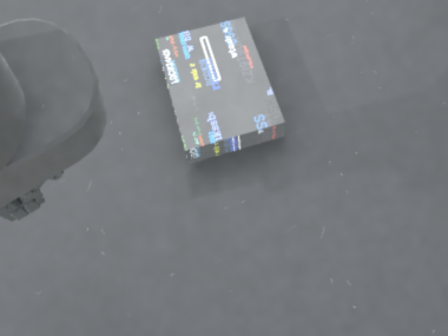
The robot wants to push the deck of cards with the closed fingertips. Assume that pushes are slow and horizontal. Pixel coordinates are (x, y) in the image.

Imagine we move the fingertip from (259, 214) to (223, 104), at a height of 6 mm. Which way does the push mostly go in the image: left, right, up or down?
up

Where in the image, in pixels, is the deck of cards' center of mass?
(218, 86)

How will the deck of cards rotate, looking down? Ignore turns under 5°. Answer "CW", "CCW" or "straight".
straight
